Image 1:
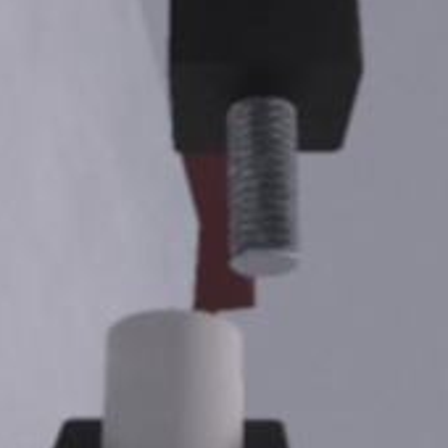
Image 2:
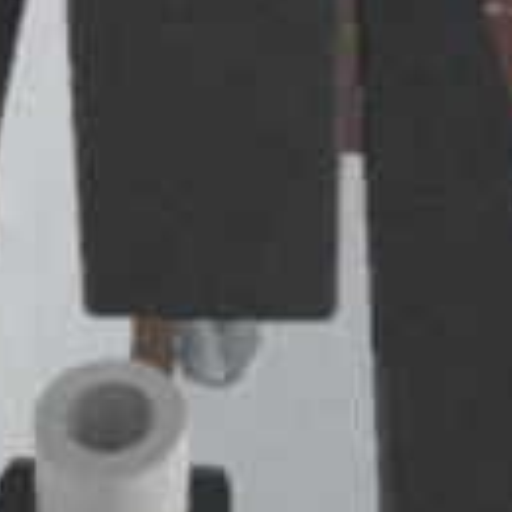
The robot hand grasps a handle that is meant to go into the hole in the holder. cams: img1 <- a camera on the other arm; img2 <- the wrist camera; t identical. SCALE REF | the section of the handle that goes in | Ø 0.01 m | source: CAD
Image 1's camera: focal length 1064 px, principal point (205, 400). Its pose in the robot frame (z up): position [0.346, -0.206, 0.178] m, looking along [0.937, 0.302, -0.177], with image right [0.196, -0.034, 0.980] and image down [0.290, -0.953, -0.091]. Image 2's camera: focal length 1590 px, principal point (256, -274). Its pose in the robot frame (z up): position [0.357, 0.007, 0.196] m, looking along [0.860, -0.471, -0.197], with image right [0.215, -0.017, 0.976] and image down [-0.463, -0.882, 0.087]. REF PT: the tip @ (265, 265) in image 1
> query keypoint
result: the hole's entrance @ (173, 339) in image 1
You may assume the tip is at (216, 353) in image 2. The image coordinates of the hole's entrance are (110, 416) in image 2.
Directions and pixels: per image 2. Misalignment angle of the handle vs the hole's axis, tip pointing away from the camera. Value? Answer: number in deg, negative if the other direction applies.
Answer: 8.8
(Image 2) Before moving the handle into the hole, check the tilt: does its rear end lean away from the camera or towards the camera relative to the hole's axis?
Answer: Towards
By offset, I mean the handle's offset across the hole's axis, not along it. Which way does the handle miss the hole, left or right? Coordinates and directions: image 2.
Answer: right
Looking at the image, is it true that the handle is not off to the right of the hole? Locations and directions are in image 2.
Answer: No
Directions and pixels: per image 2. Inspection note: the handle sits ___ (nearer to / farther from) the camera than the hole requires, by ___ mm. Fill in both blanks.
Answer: Nearer to, 1.6 mm
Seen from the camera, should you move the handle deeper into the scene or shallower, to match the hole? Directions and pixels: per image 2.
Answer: Deeper
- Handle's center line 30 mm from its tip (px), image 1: (260, 70)
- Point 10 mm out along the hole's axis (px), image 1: (174, 274)
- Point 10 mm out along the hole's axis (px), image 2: (108, 353)
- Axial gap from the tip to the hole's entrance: 11.0 mm
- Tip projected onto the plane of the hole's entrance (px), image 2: (216, 423)
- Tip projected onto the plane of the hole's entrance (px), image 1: (267, 337)
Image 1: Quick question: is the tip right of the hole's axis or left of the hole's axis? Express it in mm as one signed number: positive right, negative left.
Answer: 12.7
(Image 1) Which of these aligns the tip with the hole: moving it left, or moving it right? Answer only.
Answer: Left
